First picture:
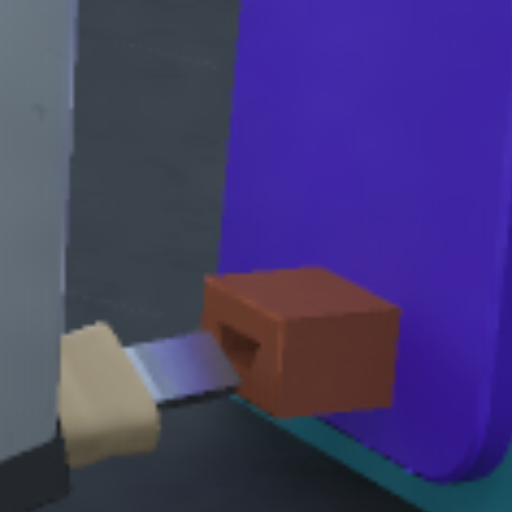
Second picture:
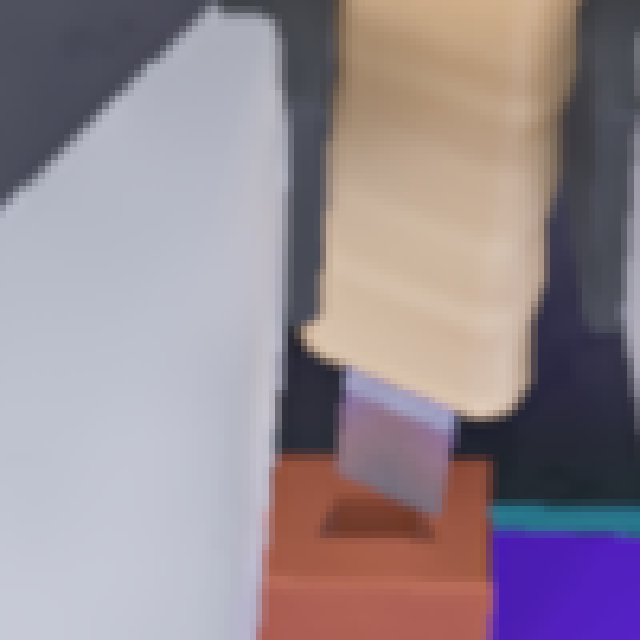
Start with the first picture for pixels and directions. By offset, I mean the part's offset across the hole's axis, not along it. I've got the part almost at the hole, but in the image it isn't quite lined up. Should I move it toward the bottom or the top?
top
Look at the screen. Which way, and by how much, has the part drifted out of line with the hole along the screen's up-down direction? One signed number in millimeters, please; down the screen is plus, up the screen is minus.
+1.8 mm
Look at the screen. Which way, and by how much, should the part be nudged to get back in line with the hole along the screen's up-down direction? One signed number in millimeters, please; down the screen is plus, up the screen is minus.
-1.8 mm
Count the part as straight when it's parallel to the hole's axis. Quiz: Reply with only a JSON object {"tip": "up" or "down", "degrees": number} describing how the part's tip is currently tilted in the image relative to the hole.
{"tip": "up", "degrees": 5.1}
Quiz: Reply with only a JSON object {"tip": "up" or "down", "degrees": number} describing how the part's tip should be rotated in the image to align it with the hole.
{"tip": "down", "degrees": 5.1}
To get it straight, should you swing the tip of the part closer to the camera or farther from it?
farther
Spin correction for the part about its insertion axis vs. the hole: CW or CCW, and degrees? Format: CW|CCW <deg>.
CCW 26.9
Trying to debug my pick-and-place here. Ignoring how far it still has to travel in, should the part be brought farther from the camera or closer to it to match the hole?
Closer
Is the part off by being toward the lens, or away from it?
Away from the lens, 2.0 mm.
